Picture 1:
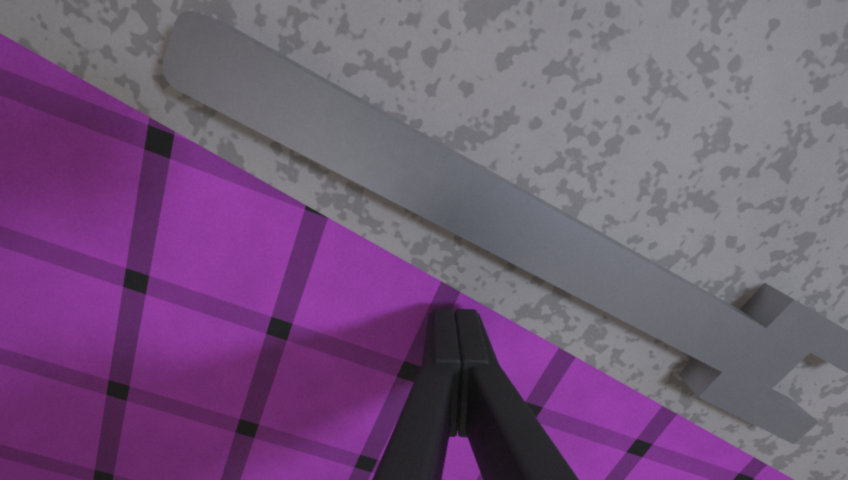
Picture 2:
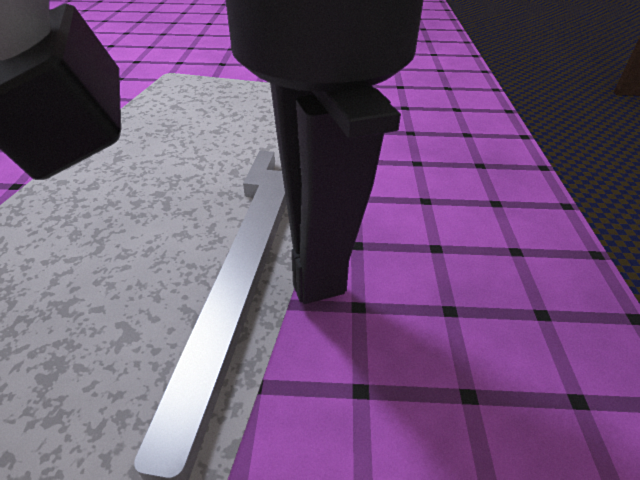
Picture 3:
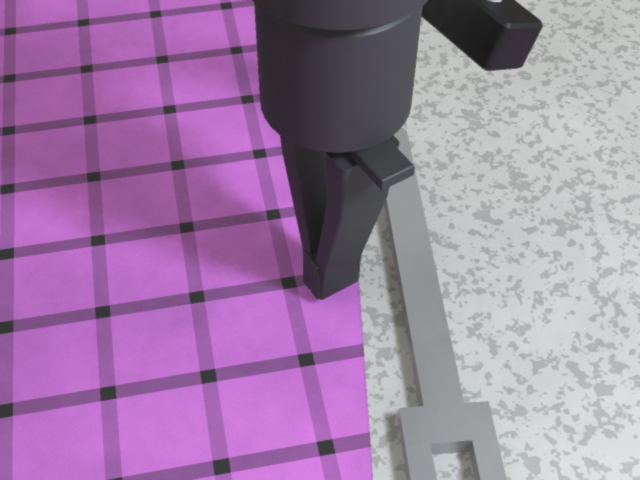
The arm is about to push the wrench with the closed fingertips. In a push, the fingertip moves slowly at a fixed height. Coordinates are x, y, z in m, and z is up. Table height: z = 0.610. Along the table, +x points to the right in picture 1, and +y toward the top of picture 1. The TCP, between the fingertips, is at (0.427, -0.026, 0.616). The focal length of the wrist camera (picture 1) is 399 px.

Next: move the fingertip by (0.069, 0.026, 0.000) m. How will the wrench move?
It slides, and turns counterclockwise by about 10° (seen from above).
